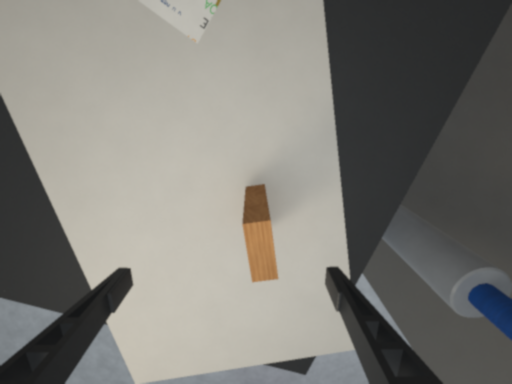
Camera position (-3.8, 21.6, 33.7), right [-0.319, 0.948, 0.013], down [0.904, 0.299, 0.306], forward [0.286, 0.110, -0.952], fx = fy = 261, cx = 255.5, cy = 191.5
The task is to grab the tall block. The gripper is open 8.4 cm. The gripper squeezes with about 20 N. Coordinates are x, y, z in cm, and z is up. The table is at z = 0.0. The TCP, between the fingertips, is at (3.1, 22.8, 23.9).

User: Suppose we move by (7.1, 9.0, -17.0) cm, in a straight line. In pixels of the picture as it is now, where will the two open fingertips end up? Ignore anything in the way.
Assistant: (261, 256) and (333, 256)

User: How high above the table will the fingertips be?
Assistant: 6.9 cm

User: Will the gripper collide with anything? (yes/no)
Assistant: yes

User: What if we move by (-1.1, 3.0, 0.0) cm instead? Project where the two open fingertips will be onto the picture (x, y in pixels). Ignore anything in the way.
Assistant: (205, 274) and (397, 273)

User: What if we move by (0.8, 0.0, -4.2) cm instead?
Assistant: (161, 243) and (301, 242)
